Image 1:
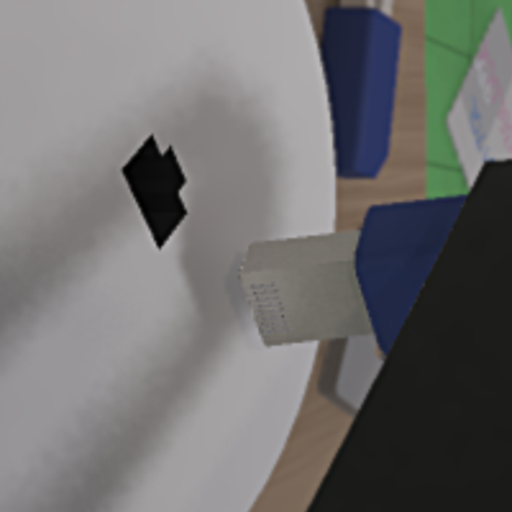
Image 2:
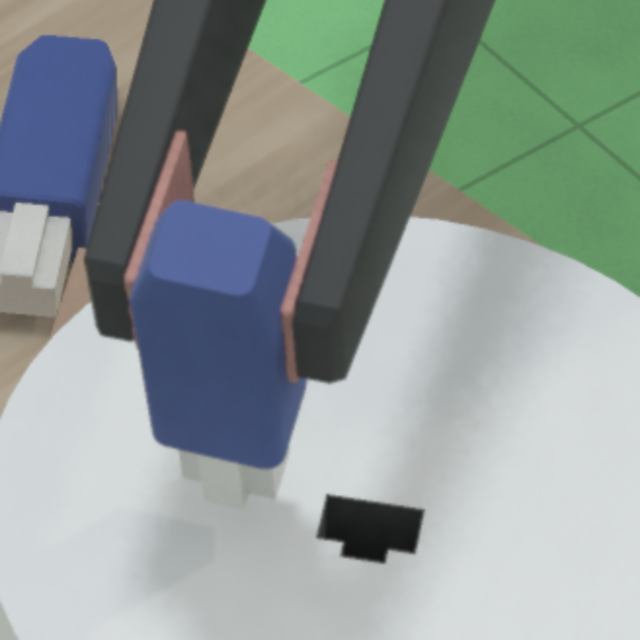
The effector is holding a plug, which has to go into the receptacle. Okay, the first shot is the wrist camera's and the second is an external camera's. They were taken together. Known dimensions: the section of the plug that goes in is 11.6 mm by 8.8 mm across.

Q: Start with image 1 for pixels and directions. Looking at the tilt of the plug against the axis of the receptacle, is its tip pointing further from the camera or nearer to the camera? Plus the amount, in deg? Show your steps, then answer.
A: If it were straight, the plug would be seen about 60° from end-on
It's seen about 71° from end-on
Its rear end leans 71 - 60 = 11° further from the camera, so its tip points nearer to the camera
So: nearer, 11 deg
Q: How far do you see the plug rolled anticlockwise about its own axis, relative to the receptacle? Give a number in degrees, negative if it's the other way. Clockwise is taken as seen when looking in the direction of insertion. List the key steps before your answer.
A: Across its tip, its midline runs from (243, 258) to (269, 330)
Matched to the receptacle, that would run from (242, 260) to (270, 328)
So it's rolled about 5° clockwise
So: -5
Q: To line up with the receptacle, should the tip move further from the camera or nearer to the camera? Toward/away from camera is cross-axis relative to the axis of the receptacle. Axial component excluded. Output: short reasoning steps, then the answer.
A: Image 1: tip at (256, 295), receptacle at (155, 192)
Image 2: tip at (236, 465), receptacle at (370, 523)
Let g be the gap along the axis, d the offset away from image 1's camera, and s the offset downward in image 1
s ≈ 12.1 mm
In image 1 it looks 12.1 mm out along the axis: 0.83 g + 0.56 d - 0.02 s = 12.1
In image 2 it looks 6.0 mm out along the axis: 0.64 g - 0.51 d + 0.58 s = 6.0
Solving: g = 7.3 mm, d = 11.2 mm
So: nearer
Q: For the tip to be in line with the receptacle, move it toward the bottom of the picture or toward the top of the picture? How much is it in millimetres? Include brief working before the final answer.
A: Tip at (256, 295), receptacle at (155, 192)
Gap along the axis ≈ 7.3 mm
Pushed straight in, it lands at (203, 292)
Its miss has a component of 98.0 px toward the bottom of the picture
Scale that way ≈ 8.09 px/mm
Offset = 98.0 / 8.09 = 12.1 mm
So: up, 12.1 mm
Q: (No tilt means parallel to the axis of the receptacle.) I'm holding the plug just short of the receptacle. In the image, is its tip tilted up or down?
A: Down
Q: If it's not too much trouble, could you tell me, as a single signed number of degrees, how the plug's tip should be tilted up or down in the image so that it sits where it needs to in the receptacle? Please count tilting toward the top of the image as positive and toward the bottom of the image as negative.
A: +9°
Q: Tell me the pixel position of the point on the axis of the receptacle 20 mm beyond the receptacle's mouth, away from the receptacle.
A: (309, 197)
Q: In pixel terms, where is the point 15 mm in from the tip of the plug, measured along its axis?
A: (374, 281)
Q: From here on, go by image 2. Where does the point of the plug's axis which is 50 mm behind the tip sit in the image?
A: (211, 261)
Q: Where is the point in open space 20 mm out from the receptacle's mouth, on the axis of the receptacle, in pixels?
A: (376, 414)
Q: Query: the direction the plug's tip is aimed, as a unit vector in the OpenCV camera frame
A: [0.09, 0.51, 0.85]
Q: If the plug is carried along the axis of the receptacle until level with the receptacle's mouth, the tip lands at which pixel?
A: (236, 504)
